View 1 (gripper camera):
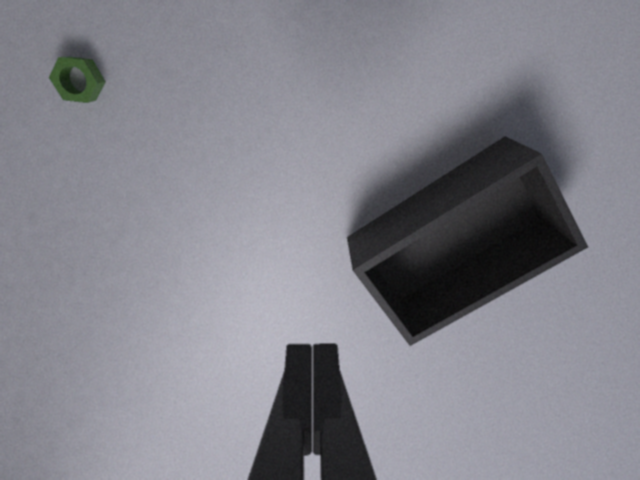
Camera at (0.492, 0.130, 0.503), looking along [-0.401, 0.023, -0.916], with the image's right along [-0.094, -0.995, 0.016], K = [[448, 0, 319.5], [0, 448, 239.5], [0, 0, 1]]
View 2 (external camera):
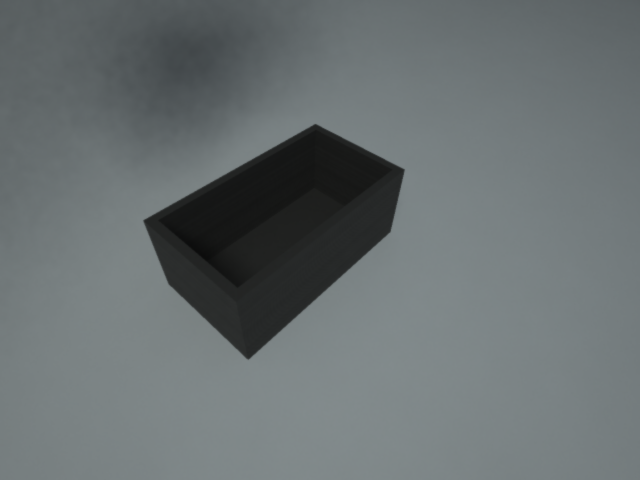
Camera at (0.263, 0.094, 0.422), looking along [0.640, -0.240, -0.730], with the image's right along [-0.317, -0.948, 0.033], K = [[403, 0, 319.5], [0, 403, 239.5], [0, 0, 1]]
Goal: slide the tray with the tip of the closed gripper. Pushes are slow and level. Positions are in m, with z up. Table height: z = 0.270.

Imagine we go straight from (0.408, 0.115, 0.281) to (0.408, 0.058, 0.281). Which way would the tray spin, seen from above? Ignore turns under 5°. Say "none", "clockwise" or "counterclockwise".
clockwise
